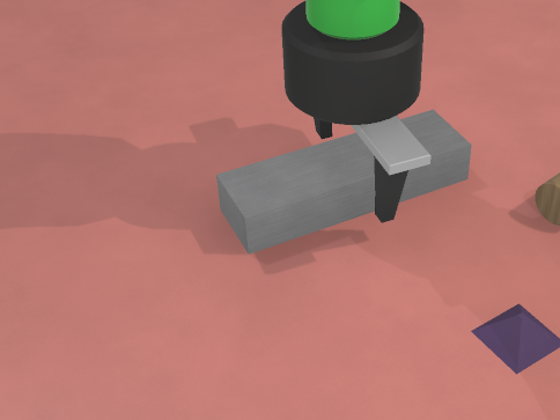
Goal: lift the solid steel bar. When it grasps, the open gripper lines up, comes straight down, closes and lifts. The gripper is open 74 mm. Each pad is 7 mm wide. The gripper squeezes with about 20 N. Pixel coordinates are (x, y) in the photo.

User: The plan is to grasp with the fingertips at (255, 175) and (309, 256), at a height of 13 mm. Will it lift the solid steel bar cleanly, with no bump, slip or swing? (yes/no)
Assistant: no
